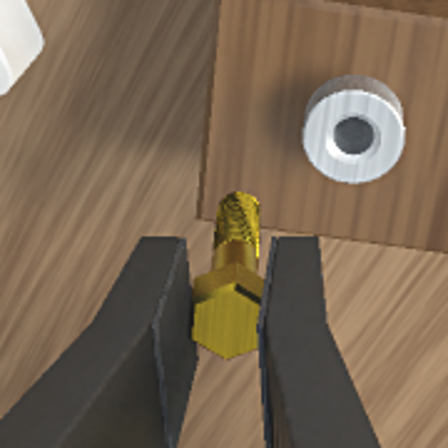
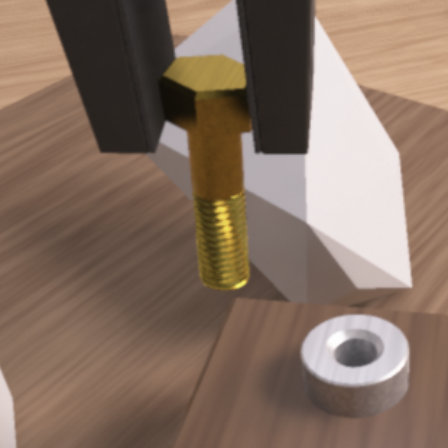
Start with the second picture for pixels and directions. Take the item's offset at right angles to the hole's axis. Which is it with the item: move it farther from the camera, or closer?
Move it farther from the camera, 2.0 mm.
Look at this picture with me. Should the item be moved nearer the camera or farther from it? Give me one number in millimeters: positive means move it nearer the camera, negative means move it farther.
-2.0 mm
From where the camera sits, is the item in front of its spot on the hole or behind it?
in front
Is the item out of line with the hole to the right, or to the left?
left
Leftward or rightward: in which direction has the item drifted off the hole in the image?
Leftward
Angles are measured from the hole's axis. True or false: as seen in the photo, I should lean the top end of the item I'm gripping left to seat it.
True
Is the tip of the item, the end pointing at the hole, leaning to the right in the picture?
No
